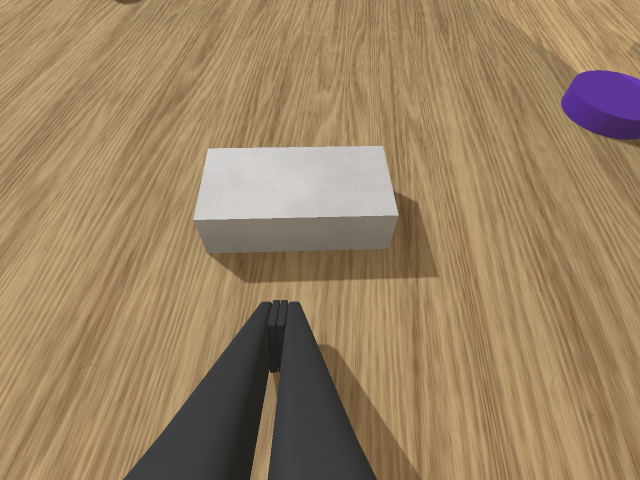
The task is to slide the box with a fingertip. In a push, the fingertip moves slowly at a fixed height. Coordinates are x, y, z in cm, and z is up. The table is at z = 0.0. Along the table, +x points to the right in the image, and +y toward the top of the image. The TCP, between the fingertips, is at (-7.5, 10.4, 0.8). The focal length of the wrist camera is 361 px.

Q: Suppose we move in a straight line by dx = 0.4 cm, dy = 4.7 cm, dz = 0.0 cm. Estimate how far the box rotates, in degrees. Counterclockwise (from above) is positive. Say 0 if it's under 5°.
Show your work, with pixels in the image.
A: The push goes from (281, 322) to (297, 218).
In the image, it goes mostly up.
The center of mass is at (297, 198).
The push's line passes through the center of mass.
Pushing up, through the center of mass, slides it with almost no turn.
Answer: 0
